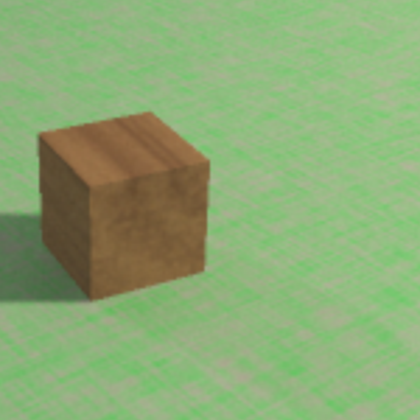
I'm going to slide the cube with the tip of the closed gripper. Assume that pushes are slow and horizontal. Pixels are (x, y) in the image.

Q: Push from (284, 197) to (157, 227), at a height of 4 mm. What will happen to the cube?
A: It slides along with almost no turn.
